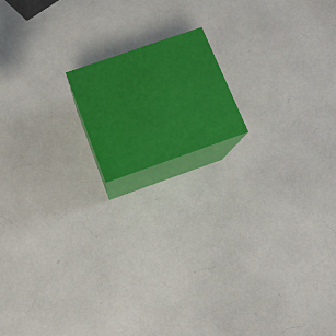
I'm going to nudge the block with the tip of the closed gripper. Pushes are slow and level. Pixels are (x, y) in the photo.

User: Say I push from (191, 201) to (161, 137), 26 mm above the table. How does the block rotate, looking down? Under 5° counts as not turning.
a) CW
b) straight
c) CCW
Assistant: b
